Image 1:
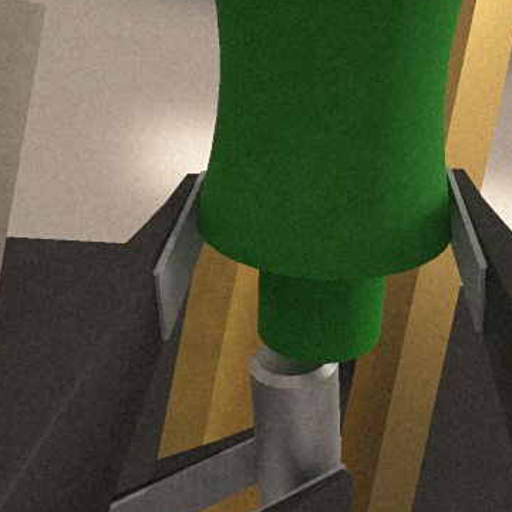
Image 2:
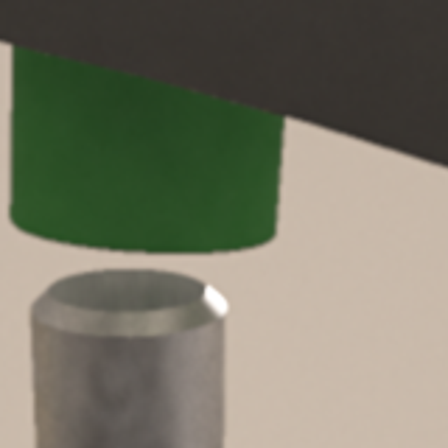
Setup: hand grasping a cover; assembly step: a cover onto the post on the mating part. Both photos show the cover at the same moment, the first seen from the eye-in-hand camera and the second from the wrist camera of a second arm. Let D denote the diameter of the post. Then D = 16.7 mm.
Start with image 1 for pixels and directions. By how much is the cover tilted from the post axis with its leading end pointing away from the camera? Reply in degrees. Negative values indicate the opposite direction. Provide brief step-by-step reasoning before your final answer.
If it were straight, the cover would be seen about 58° from end-on
It's seen about 58° from end-on
Its tail end leans 58 - 58 = 0°
Answer: 0
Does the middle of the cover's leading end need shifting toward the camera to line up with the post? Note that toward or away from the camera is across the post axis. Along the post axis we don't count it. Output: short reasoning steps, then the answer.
Image 1: leading end at x=319, y=329, post at x=293, y=354
Image 2: leading end at x=143, y=228, post at x=127, y=289
Let g be the gap along the axis, d the offset away from image 1's camera, and s the offset to the right in image 1
s ≈ 5.0 mm
In image 1 it looks 4.4 mm out along the axis: 0.84 g + 0.55 d - 0.01 s = 4.4
In image 2 it looks 1.5 mm across the axis (right is positive): -0.79 d + 0.61 s = 1.5
Solving: g = 4.0 mm, d = 2.0 mm
Answer: yes
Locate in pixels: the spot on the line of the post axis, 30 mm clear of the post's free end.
x=286, y=207
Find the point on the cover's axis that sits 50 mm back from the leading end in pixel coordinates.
x=334, y=69
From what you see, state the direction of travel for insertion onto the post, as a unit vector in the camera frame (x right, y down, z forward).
[0.01, 0.93, 0.37]
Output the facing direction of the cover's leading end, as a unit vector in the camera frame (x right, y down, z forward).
[-0.07, 0.93, 0.37]
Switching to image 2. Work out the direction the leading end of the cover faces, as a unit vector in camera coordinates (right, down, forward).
[-0.06, 0.93, 0.36]
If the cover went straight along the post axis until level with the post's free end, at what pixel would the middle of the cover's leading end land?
x=144, y=272
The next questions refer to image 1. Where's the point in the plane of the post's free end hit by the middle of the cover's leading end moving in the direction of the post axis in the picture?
x=319, y=347
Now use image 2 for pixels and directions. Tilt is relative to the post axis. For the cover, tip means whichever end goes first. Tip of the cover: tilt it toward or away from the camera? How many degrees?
Away, 3°
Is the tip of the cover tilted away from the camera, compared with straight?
No
